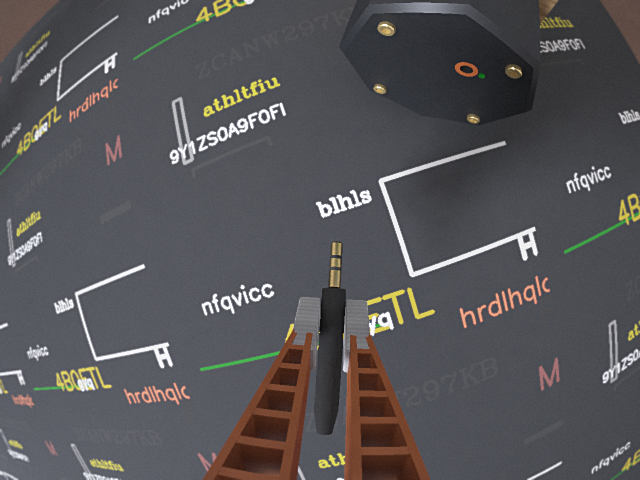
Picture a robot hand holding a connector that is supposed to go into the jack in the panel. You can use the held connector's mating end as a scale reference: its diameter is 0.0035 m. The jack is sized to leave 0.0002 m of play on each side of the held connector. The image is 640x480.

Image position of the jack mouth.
(466, 69)

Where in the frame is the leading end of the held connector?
(336, 242)

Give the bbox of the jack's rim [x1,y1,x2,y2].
[459, 65, 473, 73]

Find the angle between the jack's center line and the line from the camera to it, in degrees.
54

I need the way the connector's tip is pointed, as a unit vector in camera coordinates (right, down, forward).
[0.07, -0.96, 0.28]

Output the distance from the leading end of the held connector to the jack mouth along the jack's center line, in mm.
57

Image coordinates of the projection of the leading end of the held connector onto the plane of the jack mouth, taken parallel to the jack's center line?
(387, 75)

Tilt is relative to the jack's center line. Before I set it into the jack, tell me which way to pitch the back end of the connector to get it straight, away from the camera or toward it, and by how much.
Away from the camera by 15°

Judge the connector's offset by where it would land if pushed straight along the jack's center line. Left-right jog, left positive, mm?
-23 mm

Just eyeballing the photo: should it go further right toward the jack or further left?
It should go further right.

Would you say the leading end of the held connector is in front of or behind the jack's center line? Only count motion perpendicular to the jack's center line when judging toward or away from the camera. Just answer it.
behind

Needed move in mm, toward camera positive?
16 mm
